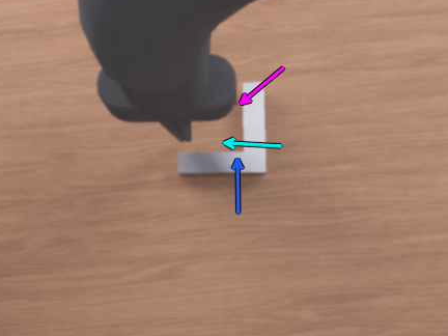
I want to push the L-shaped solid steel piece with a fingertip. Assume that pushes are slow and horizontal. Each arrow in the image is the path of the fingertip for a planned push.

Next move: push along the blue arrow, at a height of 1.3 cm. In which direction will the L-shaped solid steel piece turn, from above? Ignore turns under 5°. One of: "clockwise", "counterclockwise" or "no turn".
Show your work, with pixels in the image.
The push goes from [238, 212] to [237, 159].
In the image, it goes mostly up.
The center of mass is at [236, 143].
The push's line passes through the center of mass.
Pushing up, through the center of mass, slides it with almost no turn.
Answer: no turn
